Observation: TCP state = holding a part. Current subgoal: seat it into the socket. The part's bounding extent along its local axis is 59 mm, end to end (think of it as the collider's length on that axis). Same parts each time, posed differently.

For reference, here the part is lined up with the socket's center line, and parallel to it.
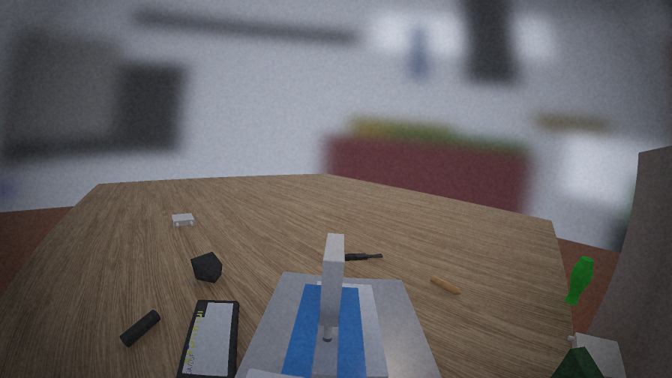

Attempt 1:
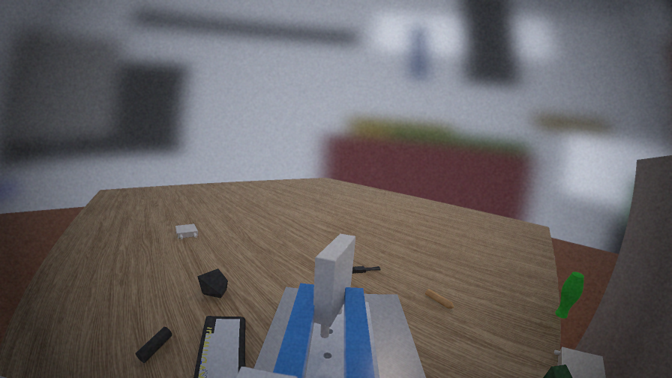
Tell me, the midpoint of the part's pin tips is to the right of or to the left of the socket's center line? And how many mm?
right, 1 mm
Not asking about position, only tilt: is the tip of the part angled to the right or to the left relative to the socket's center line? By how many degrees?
right, 1°
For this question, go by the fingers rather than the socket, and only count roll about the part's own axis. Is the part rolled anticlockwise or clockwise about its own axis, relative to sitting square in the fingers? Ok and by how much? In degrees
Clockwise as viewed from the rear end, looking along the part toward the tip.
clockwise, 17°
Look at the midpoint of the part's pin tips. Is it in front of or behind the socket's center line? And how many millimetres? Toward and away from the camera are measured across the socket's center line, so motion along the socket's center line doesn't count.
in front, 7 mm
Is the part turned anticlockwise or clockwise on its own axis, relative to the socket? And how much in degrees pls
clockwise, 17°
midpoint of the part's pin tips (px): [331, 323]
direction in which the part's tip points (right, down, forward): [-0.07, 0.99, 0.16]

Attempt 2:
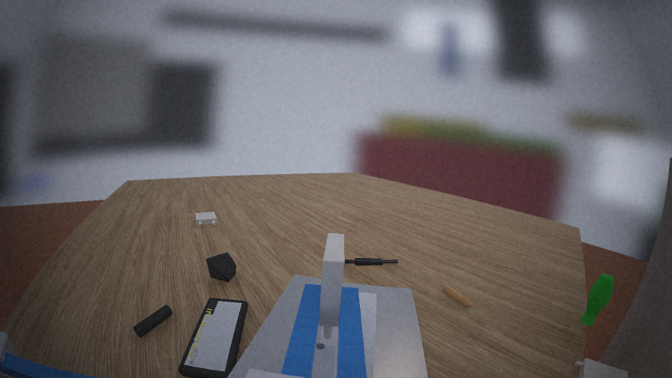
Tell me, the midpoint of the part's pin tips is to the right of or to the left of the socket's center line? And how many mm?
right, 2 mm
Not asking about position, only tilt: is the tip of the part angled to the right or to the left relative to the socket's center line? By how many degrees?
0°
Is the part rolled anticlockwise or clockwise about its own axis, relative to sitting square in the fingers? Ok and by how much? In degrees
0°
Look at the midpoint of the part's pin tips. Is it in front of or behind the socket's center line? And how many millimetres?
0 mm
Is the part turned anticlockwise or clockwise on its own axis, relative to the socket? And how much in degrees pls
anticlockwise, 7°
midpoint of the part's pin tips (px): [328, 323]
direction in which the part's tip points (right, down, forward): [-0.07, 0.98, 0.16]

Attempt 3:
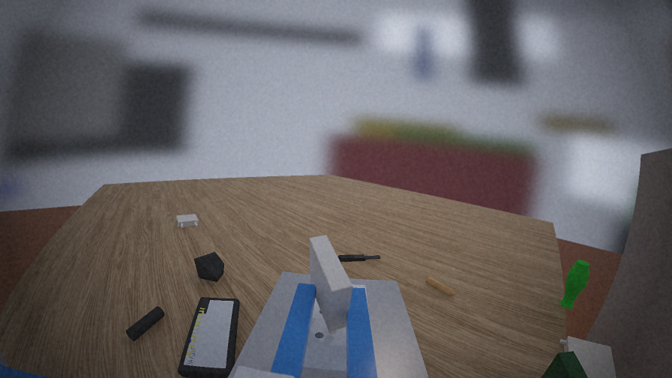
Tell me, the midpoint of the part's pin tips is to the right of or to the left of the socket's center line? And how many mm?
right, 3 mm
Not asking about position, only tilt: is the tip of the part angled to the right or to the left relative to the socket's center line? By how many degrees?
right, 1°
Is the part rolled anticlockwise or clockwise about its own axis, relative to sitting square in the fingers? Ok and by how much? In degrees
anticlockwise, 23°
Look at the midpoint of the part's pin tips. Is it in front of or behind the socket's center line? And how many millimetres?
0 mm
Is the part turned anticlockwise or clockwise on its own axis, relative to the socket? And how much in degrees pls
anticlockwise, 24°
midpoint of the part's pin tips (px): [326, 315]
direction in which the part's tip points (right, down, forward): [-0.05, 0.87, 0.49]

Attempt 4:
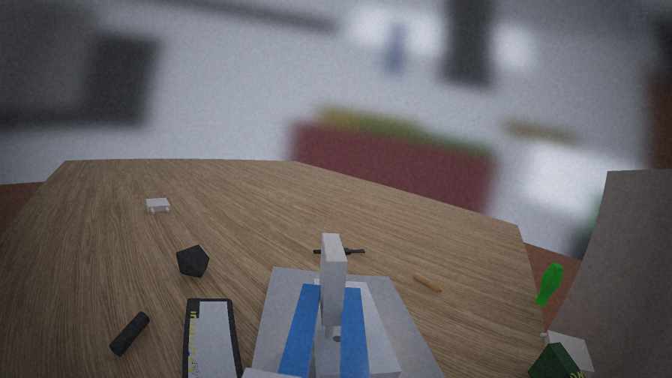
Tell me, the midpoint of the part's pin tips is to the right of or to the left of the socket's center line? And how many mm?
left, 6 mm
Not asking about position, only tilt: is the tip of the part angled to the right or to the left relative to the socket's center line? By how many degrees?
right, 6°
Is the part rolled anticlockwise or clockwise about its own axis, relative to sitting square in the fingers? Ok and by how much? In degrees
anticlockwise, 7°
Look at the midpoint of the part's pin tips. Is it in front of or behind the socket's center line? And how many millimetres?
in front, 3 mm
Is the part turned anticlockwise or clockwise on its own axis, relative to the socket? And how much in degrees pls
clockwise, 1°
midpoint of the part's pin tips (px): [327, 323]
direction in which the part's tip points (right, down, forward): [-0.07, 0.98, 0.16]
